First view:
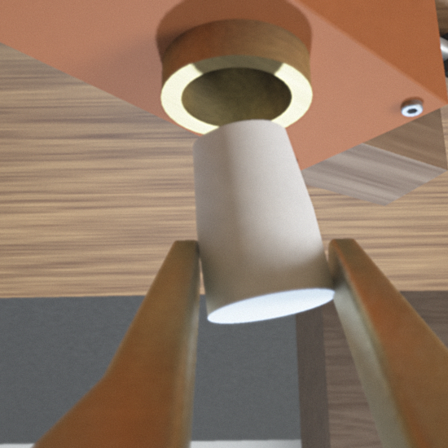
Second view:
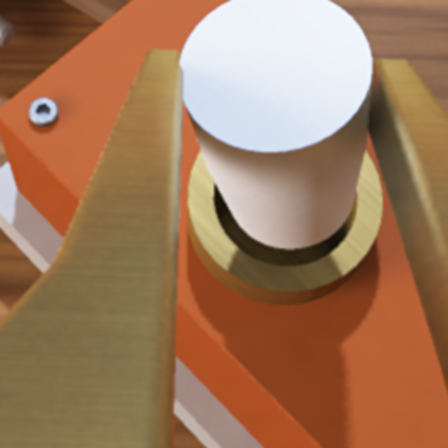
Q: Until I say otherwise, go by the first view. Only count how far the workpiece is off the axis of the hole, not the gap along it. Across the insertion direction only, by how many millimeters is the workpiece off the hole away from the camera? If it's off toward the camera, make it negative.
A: -3 mm
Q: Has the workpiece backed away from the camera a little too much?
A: No
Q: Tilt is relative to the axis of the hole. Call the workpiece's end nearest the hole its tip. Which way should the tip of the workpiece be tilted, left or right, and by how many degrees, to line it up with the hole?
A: Right, 9 degrees
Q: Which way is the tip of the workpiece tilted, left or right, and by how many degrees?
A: Left, 9 degrees
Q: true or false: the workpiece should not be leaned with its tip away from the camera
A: false
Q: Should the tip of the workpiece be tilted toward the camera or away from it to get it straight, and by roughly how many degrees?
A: Away from the camera, 8°
